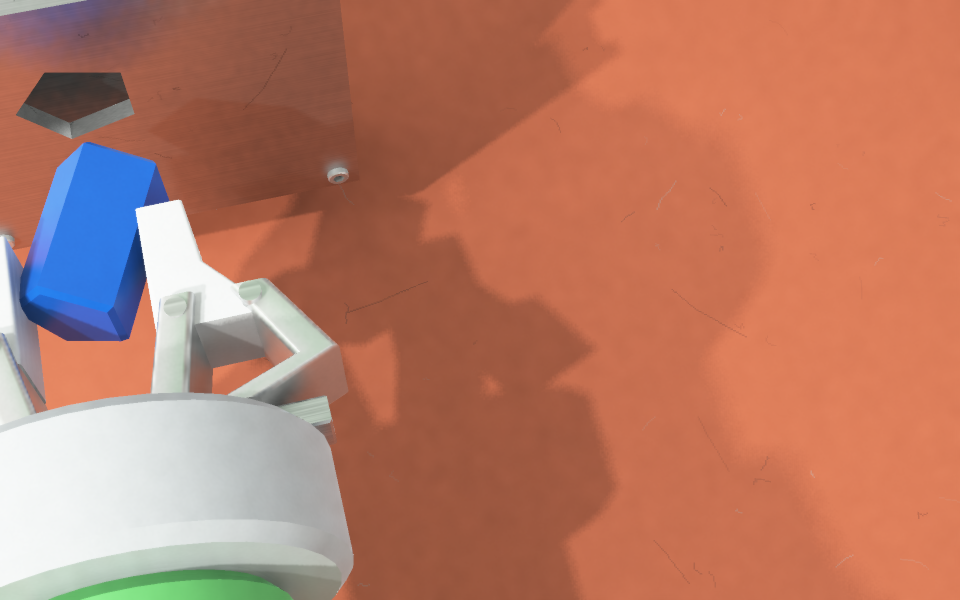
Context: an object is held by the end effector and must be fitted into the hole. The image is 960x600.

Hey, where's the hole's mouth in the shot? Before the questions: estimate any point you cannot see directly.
(77, 103)

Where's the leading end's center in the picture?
(116, 171)

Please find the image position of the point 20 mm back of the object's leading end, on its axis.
(91, 251)

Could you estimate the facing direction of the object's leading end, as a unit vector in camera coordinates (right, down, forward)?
[0.16, -0.88, 0.44]

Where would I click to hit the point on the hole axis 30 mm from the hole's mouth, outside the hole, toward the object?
(94, 216)

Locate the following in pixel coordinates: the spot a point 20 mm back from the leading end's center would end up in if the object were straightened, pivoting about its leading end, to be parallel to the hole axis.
(129, 249)

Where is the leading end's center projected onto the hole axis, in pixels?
(89, 182)

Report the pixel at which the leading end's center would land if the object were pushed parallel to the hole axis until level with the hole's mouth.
(104, 91)

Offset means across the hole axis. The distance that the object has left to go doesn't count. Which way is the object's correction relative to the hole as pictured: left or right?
Left

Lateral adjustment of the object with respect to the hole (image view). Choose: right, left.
Left

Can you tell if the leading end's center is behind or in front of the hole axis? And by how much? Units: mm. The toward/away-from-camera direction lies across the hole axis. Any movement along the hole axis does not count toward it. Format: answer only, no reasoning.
in front, 3 mm

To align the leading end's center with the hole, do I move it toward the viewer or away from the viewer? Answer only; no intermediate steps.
away

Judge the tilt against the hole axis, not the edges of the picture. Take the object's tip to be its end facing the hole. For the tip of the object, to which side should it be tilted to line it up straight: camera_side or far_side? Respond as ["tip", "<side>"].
["tip", "far_side"]

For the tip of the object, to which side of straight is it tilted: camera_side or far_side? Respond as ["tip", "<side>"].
["tip", "camera_side"]

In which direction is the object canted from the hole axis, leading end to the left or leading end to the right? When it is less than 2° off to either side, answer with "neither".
right
